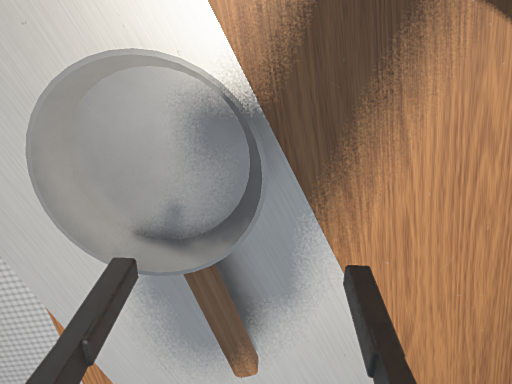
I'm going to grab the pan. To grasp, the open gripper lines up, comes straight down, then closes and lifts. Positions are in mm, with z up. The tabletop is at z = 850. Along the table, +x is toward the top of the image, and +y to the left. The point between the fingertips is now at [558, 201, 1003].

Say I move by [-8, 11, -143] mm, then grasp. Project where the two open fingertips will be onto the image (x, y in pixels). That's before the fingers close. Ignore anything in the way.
[185, 164] and [295, 167]

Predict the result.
It swings in the fingers, since they grip too far from its center of mass.
